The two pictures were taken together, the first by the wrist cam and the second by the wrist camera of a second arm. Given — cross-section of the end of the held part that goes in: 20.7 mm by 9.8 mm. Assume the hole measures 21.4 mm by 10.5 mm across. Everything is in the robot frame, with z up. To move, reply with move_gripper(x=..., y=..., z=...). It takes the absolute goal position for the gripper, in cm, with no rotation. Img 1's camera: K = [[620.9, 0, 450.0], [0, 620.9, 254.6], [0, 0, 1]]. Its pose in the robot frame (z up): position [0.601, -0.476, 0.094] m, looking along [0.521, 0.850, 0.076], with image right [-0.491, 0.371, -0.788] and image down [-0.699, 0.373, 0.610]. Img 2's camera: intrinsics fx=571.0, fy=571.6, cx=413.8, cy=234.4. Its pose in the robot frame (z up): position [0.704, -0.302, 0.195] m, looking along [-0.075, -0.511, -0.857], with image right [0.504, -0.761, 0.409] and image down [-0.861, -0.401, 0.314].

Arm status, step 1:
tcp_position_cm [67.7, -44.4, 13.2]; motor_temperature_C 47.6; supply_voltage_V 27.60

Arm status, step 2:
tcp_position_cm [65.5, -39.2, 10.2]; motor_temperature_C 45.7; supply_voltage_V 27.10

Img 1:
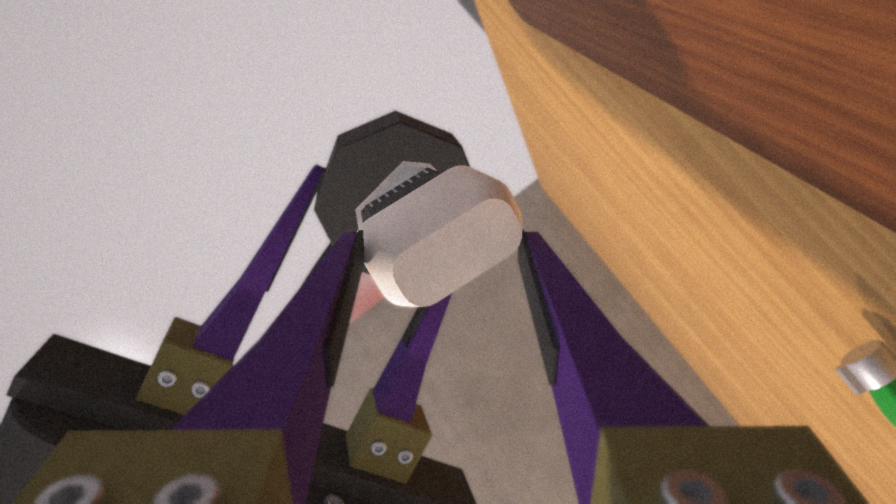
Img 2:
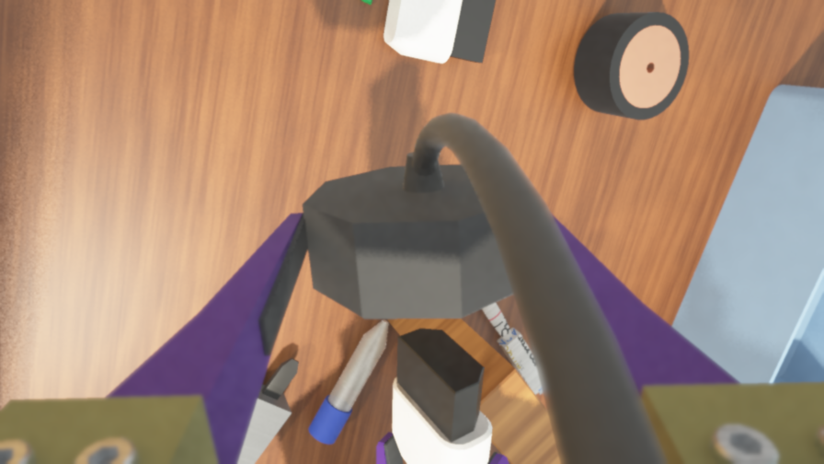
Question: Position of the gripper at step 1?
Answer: [67.7, -44.4, 13.2]
